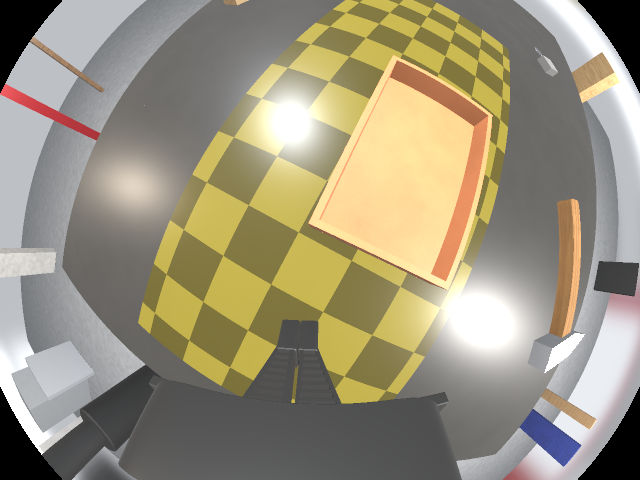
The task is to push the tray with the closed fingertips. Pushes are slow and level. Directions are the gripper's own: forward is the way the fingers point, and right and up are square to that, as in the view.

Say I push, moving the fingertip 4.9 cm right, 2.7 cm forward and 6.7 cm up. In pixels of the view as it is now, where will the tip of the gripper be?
(387, 209)

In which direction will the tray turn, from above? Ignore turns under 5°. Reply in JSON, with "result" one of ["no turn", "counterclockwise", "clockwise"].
{"result": "no turn"}
